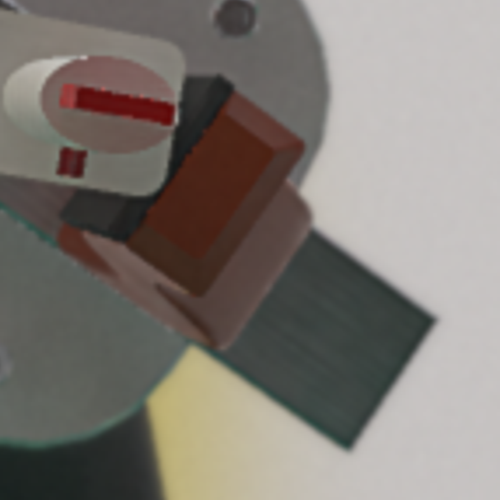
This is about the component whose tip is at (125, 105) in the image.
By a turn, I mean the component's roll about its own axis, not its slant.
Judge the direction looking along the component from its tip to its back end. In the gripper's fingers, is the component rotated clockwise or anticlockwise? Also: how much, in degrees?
Anticlockwise, 25.8°

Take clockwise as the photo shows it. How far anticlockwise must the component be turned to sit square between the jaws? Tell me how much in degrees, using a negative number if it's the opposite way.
-25.8

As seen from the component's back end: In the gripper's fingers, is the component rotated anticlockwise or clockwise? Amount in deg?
Clockwise, 25.8°
